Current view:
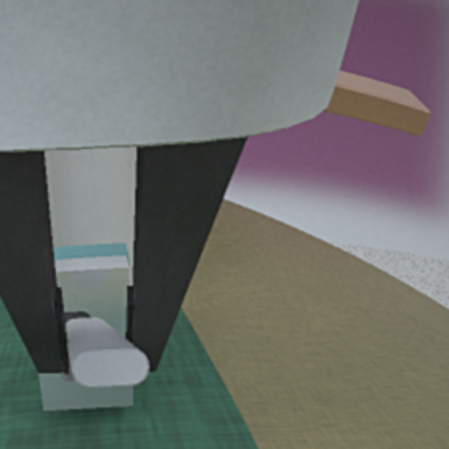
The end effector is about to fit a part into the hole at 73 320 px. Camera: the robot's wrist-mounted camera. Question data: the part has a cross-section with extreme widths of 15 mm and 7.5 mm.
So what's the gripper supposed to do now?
Tilt the part's back end 3° left and 15° to the far side, pivoting on its tip. Shift the part 5.1 mm left and 10.6 mm to the far side. Then slide it straight in.
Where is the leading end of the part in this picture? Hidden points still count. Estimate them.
(85, 328)
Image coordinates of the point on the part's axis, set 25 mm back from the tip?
(89, 335)
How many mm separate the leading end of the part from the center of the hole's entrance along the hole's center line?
37.8 mm
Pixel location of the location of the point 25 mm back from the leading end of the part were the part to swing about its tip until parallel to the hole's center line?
(83, 355)
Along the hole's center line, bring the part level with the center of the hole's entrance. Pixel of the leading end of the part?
(87, 298)
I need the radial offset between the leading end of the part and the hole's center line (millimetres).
11.8
